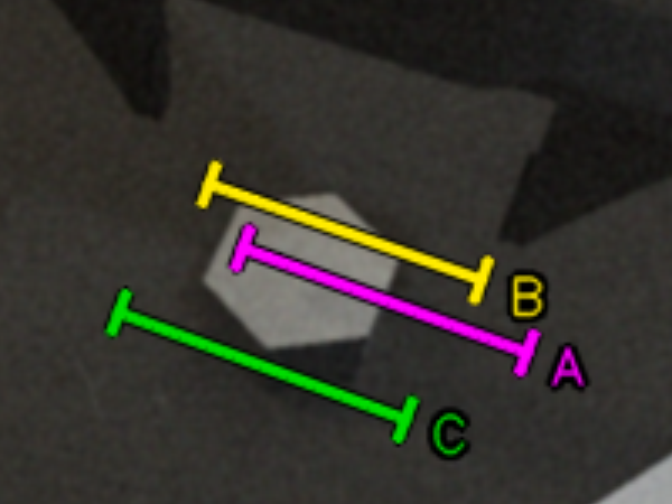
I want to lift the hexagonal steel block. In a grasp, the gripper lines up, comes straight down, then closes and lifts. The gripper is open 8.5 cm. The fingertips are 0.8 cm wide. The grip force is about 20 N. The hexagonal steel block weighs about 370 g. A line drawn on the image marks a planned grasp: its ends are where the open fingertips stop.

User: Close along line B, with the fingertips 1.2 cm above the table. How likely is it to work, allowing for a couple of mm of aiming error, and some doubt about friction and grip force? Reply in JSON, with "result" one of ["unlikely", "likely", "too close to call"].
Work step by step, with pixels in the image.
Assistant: Open fingertips: (209, 184) and (481, 280)
Way in: clear.
The fingers overlap it by 1.3 cm from their tips.
They only catch its edge, so the first finger pushes it aside.
Answer: {"result": "unlikely"}
